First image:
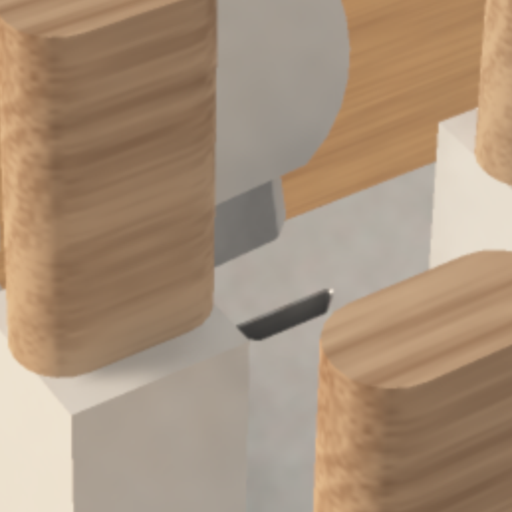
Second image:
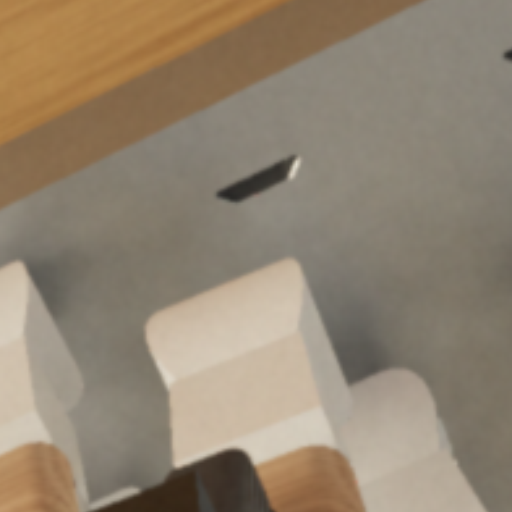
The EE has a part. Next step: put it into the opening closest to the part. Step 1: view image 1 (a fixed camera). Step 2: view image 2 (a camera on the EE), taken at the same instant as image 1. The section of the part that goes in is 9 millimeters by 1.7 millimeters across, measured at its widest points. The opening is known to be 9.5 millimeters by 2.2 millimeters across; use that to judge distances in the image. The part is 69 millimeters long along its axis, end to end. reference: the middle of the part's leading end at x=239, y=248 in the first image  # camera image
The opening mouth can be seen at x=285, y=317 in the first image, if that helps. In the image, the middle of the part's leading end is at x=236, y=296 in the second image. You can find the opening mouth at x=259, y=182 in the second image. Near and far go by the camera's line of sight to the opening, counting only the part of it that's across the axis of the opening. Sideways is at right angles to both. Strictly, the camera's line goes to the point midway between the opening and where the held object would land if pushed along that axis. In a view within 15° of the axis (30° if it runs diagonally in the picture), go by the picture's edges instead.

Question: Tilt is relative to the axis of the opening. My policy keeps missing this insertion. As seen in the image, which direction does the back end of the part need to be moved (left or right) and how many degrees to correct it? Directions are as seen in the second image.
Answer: Right, 4 degrees

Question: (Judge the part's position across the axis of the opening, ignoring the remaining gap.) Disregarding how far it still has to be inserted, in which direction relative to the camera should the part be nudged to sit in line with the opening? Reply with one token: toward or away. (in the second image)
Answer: toward

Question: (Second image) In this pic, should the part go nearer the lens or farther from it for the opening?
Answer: Nearer

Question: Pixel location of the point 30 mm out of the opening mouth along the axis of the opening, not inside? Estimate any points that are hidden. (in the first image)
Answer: x=295, y=1

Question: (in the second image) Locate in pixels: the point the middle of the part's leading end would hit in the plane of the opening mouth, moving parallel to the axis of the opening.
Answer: x=214, y=248

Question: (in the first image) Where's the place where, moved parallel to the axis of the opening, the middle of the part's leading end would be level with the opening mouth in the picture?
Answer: x=237, y=385

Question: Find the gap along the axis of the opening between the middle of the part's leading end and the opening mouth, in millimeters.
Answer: 13 mm

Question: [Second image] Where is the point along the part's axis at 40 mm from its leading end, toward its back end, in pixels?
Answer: x=268, y=465

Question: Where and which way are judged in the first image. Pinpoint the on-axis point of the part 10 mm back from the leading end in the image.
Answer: x=223, y=136

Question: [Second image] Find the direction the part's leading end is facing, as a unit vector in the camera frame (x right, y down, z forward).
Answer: [0.04, -0.46, 0.89]

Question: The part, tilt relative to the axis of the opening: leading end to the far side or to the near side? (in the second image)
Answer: far side

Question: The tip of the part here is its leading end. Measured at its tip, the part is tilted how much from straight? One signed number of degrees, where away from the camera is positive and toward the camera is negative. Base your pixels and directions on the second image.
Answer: +7°

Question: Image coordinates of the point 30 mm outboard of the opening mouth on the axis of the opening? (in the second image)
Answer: x=324, y=292

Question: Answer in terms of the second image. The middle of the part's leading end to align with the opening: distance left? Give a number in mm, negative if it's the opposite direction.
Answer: -8

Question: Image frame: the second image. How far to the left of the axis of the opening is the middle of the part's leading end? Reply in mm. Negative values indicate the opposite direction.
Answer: 8

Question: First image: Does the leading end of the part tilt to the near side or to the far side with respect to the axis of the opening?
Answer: near side

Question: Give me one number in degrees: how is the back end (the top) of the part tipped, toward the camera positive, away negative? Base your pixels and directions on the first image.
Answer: -3°

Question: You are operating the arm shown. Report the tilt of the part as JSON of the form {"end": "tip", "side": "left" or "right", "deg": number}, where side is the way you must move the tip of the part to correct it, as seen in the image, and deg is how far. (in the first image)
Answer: {"end": "tip", "side": "left", "deg": 8}

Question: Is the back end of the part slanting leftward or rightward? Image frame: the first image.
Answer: It slants leftward.
